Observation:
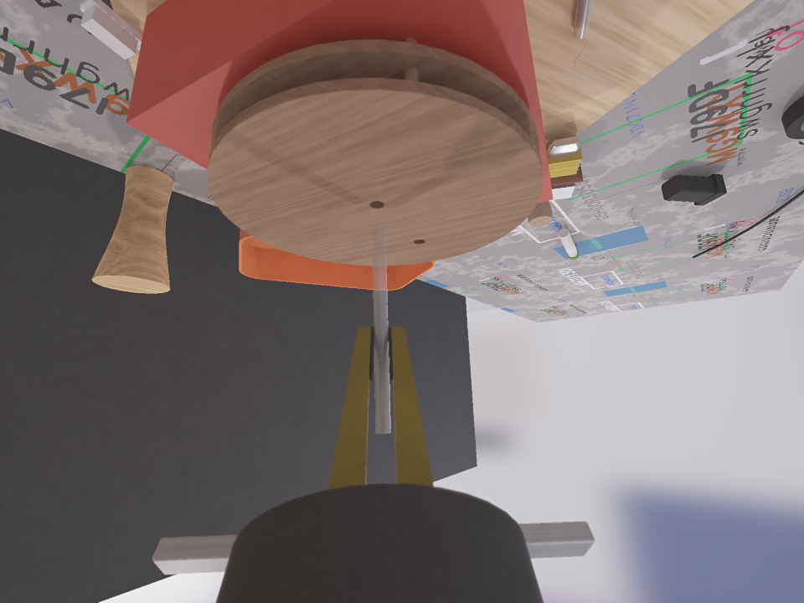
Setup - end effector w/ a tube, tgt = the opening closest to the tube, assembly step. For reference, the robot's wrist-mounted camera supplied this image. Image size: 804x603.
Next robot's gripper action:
Shift the tube 0.9 mm left and 7.8 mm to the near side. Then guide it straight in.
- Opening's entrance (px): (377, 204)
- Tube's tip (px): (378, 230)
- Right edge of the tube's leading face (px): (385, 230)
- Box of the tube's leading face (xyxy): [372, 227, 385, 233]
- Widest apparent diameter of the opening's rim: 15 px
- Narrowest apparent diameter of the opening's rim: 7 px
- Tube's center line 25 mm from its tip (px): (379, 273)
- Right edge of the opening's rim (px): (384, 204)
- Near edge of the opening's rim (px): (377, 201)
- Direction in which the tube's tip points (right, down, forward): [-0.04, -0.97, 0.24]
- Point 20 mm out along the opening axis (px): (377, 238)
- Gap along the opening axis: 11.7 mm
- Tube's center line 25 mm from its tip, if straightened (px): (379, 273)
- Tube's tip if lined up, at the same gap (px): (377, 224)
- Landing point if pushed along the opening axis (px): (378, 211)
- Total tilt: 1°
